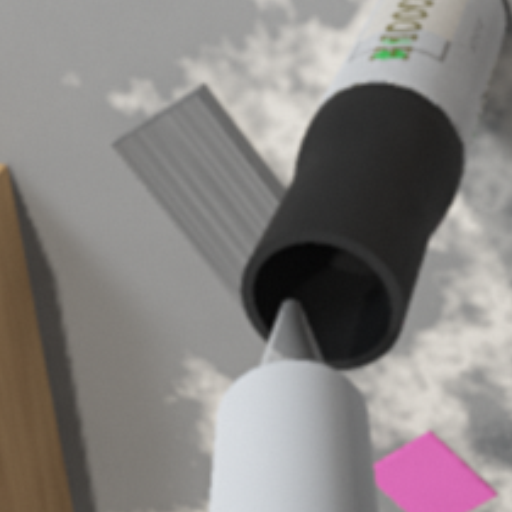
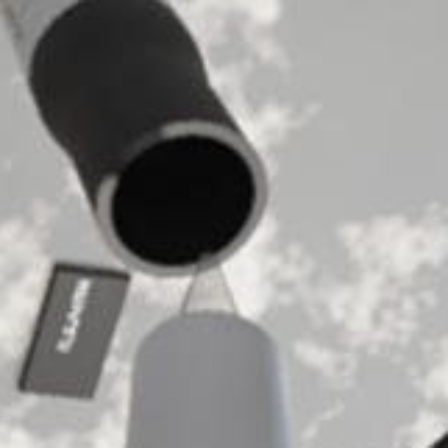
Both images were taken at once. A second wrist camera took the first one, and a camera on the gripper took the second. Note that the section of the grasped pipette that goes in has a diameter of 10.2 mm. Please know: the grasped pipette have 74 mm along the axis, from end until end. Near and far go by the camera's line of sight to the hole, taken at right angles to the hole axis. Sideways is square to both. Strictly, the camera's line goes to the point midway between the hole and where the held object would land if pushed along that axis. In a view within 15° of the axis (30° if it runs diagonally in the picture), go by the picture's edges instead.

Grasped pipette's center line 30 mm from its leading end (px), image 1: [294, 483]
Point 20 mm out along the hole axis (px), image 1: [277, 408]
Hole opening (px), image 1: [321, 303]
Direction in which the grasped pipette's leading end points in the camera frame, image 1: [-0.04, -0.45, 0.89]
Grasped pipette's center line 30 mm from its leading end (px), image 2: [208, 432]
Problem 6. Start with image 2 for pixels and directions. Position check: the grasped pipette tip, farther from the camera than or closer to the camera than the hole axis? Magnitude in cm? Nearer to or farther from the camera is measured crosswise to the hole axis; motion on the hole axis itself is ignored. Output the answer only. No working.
Farther, 0.43 cm
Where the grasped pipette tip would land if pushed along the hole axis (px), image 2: [193, 231]
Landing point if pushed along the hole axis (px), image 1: [306, 274]
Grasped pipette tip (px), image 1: [291, 307]
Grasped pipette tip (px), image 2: [209, 261]
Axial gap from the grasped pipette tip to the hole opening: 0.69 cm
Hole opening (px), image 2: [183, 202]
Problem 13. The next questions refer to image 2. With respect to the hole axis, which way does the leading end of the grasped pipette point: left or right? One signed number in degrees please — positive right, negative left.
14.6
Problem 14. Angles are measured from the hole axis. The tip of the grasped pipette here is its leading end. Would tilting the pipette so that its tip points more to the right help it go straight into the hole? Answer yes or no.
no
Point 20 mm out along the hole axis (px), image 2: [232, 294]
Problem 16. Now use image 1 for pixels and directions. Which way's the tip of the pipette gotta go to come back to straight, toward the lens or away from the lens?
Toward
